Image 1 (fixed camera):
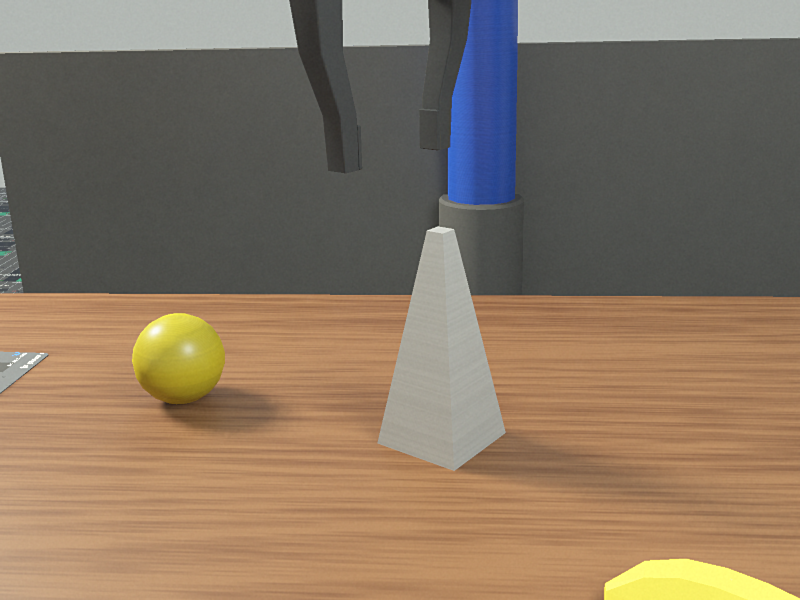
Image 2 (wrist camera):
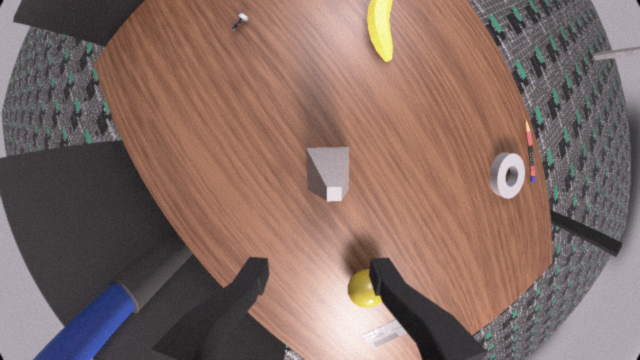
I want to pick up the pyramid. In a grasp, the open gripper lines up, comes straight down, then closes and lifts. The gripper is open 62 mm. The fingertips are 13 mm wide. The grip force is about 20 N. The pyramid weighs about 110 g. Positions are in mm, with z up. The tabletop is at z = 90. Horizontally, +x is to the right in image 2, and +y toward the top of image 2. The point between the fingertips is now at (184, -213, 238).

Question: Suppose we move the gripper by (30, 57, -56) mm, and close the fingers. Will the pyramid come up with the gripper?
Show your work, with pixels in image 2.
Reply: Open fingertips: (318, 162) and (395, 163)
Their height above the table: 92 mm
Way in: clear.
Between the pads: nothing. They close 3 mm to the side of it.
Answer: No

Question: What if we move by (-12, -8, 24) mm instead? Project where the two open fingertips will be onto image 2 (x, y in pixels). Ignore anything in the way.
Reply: (242, 298) and (355, 302)

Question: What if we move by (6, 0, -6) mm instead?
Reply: (280, 261) and (376, 260)

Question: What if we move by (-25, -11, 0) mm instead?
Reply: (233, 277) and (327, 282)

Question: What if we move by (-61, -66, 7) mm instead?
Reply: (204, 329) and (279, 341)
